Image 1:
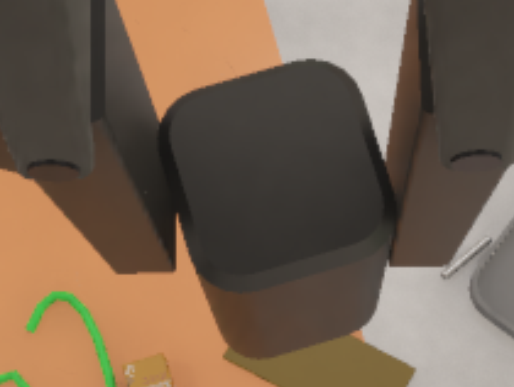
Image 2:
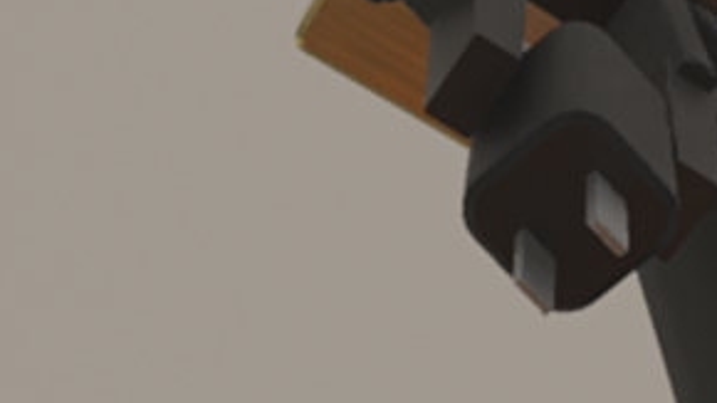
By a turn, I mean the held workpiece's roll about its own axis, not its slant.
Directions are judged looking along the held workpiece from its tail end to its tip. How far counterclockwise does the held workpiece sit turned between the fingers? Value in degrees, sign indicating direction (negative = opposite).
+15
